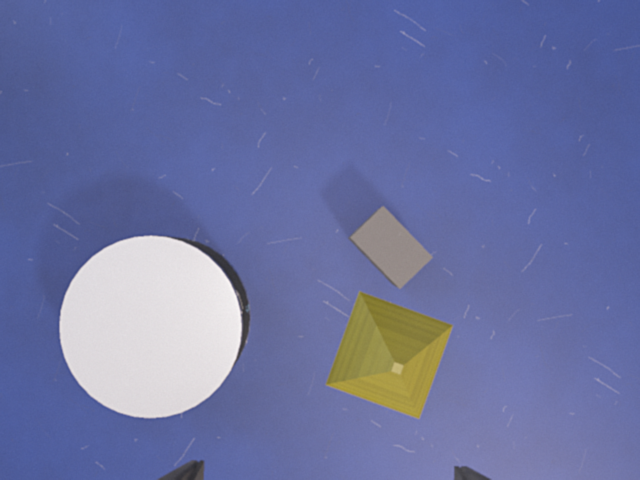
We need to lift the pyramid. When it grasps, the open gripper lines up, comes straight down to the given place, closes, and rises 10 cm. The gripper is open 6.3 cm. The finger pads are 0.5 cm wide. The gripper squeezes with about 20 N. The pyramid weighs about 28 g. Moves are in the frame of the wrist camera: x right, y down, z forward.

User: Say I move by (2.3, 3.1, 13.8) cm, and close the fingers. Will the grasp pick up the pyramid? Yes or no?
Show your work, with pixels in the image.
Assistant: Open fingertips: (307, 412) and (428, 414)
Their height above the table: 0.9 cm
Way in: clear.
Between the pads: nothing. They close 0.2 cm short of it.
Answer: No

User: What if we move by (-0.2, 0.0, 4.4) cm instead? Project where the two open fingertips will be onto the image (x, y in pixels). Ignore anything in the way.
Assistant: (226, 412) and (413, 416)

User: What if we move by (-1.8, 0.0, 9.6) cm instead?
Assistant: (212, 372) and (356, 375)
